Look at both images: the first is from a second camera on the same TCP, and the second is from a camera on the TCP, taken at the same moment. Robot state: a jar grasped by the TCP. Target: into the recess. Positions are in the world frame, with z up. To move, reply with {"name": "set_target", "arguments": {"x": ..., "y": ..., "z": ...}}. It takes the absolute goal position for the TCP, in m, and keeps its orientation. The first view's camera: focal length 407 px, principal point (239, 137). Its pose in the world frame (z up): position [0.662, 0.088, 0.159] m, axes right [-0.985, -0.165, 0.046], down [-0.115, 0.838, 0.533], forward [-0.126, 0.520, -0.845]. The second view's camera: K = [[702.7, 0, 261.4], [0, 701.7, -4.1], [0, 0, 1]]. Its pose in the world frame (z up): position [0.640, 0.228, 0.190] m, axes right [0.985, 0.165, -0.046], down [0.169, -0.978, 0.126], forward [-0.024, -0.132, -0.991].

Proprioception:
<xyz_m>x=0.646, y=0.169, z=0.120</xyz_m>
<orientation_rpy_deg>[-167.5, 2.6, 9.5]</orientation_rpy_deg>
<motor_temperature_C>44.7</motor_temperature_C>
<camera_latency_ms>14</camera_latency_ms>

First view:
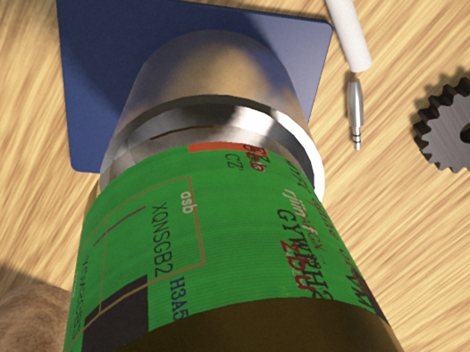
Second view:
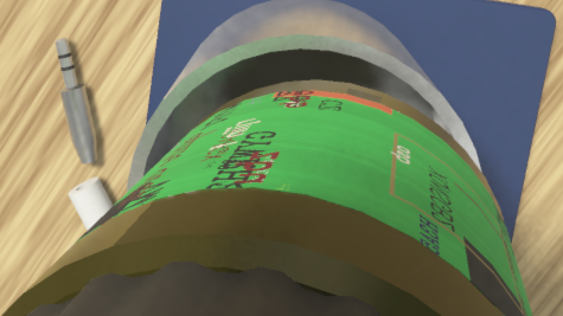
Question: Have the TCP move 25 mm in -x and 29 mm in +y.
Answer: {"name": "set_target", "arguments": {"x": 0.621, "y": 0.198, "z": 0.120}}

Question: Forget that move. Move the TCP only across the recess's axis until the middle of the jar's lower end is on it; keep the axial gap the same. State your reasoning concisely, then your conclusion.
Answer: Now at x=0.646, y=0.169, z=0.120
Move by x=-0.003, y=0.002, z=0.000
x: 0.646 - 0.003 = 0.643
y: 0.169 + 0.002 = 0.171
z: 0.120 + 0.000 = 0.120
So: {"name": "set_target", "arguments": {"x": 0.643, "y": 0.171, "z": 0.120}}
